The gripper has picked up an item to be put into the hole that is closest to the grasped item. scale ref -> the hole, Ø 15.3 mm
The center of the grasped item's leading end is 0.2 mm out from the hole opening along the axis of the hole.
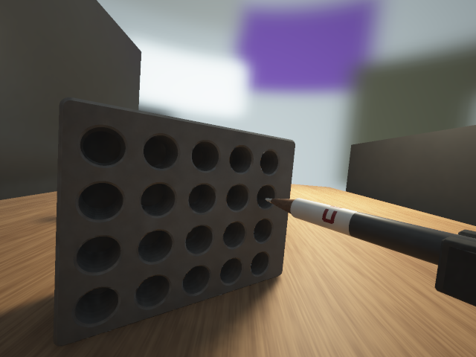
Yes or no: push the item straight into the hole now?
Yes. It's lined up and straight, so guide it straight in.

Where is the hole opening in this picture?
(267, 197)

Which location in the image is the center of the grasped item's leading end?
(265, 199)

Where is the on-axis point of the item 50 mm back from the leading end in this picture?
(340, 220)

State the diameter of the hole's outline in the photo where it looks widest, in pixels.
24 px

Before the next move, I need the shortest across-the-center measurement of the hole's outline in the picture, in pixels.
17 px

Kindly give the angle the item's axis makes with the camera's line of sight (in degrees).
43°

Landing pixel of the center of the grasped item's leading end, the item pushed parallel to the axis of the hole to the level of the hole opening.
(265, 199)
